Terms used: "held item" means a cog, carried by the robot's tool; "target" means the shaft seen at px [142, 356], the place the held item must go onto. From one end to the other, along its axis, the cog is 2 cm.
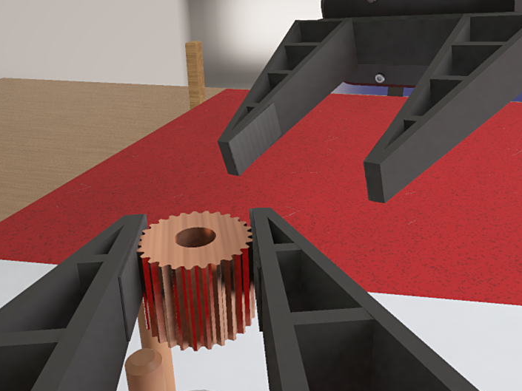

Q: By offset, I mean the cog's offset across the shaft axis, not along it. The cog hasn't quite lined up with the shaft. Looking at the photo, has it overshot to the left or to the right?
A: It has overshot to the right.
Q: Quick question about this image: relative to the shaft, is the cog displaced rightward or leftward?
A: It's displaced rightward.
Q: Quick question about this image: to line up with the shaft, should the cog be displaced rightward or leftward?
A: It should be displaced leftward.
